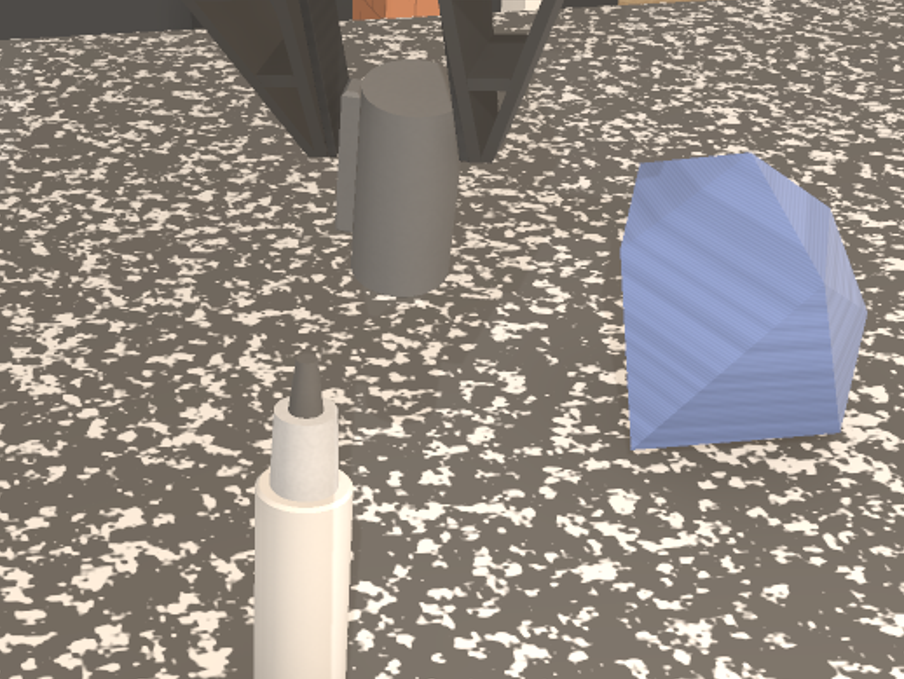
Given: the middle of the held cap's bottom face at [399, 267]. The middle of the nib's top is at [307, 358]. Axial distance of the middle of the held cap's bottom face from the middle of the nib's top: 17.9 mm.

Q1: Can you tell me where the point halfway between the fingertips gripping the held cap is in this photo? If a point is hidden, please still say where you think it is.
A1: [407, 144]

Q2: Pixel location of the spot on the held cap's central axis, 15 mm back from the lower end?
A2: [407, 179]

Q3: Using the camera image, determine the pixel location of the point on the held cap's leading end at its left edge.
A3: [350, 265]

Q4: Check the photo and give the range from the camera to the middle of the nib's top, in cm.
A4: 25.4 cm

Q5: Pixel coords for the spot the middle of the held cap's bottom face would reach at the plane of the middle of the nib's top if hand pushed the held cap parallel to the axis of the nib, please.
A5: [393, 380]

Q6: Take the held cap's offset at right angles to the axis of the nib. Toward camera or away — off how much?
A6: 6.1 mm toward the camera.

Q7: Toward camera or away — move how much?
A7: 6.1 mm away from the camera.

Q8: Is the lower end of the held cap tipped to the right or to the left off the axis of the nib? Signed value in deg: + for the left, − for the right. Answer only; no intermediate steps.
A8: 1.1

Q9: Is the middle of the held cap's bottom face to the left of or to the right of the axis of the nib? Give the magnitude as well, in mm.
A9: 12.9 mm right

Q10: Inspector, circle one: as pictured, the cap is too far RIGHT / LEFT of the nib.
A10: Right

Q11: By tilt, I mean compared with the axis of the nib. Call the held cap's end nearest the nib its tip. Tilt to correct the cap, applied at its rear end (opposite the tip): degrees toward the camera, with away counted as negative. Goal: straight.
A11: -13.4°

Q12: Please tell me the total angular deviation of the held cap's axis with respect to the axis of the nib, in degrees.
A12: 13.5

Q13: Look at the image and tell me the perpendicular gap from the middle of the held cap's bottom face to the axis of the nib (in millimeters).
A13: 14.2
